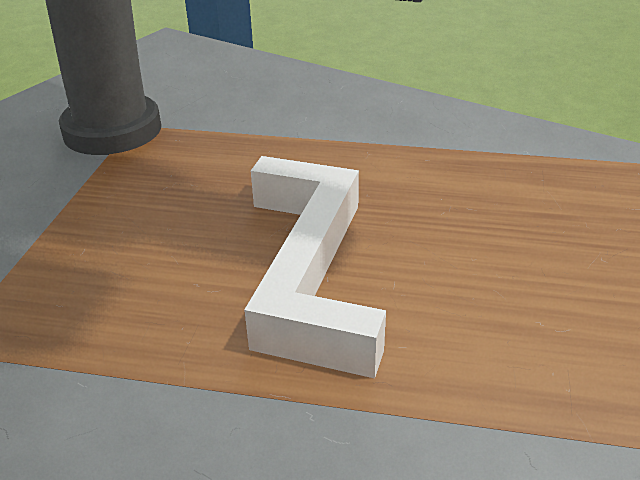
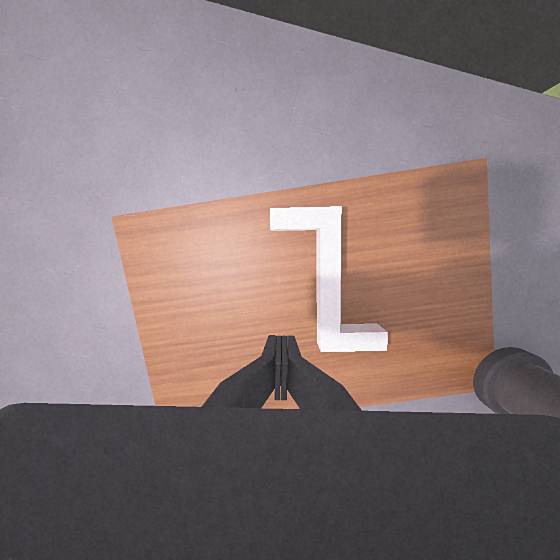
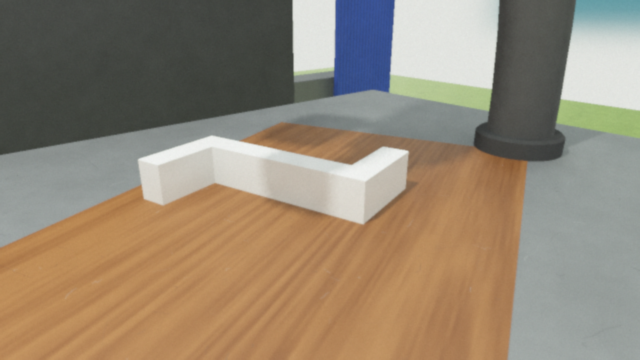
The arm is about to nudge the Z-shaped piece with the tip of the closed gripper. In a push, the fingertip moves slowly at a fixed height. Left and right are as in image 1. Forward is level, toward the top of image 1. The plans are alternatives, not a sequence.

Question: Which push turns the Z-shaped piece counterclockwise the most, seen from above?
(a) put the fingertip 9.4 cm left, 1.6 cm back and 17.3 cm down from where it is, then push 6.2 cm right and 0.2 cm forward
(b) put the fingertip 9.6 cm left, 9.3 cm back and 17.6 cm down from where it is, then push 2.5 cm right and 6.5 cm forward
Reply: (a)

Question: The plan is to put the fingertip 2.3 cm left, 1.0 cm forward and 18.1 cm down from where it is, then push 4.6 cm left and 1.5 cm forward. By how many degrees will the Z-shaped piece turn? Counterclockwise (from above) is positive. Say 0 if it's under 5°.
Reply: 17

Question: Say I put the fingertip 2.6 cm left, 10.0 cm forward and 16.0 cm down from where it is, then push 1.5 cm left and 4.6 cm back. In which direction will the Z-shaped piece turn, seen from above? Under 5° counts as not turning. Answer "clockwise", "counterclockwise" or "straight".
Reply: straight

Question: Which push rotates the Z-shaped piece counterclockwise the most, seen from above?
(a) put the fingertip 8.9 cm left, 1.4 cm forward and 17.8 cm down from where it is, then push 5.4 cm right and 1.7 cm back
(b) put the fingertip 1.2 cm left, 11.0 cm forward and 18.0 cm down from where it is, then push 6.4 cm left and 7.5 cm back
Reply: (b)

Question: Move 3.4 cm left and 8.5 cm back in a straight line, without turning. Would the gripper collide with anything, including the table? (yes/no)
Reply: no

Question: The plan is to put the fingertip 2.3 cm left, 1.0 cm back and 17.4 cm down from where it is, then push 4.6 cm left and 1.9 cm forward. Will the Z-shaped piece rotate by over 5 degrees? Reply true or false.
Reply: false

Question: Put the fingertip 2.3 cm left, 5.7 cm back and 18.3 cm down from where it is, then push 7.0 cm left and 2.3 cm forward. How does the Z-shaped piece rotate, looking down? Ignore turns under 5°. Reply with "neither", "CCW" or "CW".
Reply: CW

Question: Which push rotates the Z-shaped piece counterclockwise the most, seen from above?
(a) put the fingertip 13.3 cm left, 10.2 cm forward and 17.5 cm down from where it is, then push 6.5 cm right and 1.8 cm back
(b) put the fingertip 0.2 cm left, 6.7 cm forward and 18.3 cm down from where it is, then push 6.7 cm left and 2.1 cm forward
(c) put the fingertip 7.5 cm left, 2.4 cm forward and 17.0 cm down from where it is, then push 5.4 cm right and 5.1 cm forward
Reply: (b)

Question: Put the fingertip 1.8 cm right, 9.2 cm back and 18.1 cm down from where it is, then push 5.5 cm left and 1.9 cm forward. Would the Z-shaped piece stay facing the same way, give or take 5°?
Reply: No

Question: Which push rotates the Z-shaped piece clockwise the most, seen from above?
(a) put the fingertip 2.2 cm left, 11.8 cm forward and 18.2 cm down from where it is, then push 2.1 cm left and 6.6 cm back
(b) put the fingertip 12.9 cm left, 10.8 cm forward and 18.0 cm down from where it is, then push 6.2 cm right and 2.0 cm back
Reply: (b)

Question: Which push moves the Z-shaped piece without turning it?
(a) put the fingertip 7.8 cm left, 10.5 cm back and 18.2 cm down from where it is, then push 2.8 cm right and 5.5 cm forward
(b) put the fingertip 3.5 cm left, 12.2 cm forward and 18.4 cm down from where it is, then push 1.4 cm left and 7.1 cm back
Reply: (b)

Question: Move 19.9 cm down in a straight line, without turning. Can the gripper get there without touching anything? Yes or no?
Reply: No
